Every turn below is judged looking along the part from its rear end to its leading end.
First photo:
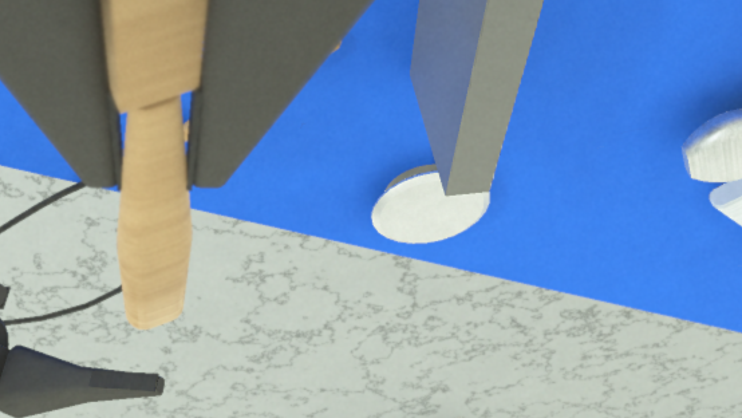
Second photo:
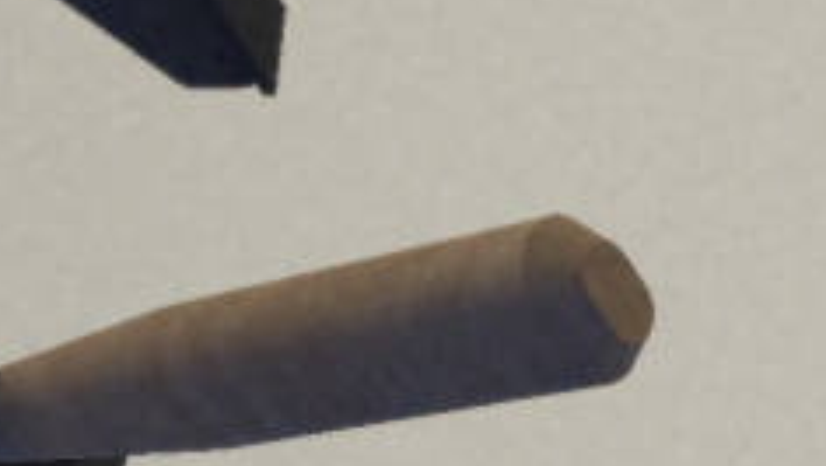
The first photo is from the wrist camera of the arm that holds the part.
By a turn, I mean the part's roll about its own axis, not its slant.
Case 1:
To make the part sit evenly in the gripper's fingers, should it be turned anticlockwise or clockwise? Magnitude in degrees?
20.9° clockwise
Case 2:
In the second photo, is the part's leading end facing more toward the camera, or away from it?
toward
